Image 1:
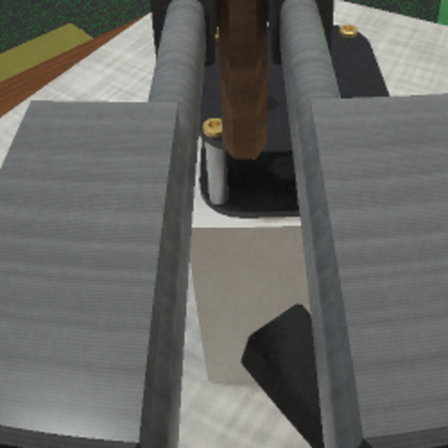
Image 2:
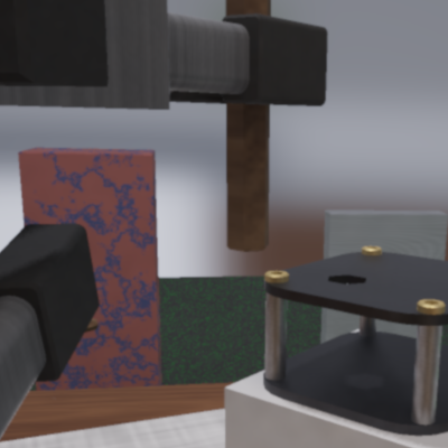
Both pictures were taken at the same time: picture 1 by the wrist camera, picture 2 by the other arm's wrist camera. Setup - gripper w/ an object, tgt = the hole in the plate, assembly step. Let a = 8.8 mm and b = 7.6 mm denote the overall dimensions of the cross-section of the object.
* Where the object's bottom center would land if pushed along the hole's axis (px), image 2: (247, 301)
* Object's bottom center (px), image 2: (247, 248)
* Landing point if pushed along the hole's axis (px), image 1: (245, 184)
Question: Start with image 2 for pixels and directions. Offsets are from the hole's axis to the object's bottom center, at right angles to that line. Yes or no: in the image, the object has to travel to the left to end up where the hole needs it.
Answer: No
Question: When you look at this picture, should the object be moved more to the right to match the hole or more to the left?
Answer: right
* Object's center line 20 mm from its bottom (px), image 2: (248, 146)
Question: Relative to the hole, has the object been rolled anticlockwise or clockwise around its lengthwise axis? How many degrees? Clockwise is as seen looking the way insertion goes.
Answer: 0.3° clockwise
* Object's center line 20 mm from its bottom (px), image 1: (243, 65)
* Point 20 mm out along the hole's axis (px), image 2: (350, 194)
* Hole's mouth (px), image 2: (347, 279)
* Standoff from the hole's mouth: 11.0 mm
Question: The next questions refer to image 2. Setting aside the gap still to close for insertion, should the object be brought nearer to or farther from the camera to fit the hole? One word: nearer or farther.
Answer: farther
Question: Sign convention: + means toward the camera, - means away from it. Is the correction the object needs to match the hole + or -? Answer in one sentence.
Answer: The correction is -.
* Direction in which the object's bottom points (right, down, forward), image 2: [-0.03, 0.97, 0.25]
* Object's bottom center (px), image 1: (244, 147)
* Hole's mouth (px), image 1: (263, 99)
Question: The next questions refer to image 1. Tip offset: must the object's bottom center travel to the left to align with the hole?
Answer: No
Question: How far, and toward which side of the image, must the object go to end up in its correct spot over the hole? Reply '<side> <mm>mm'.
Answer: right 4.1mm
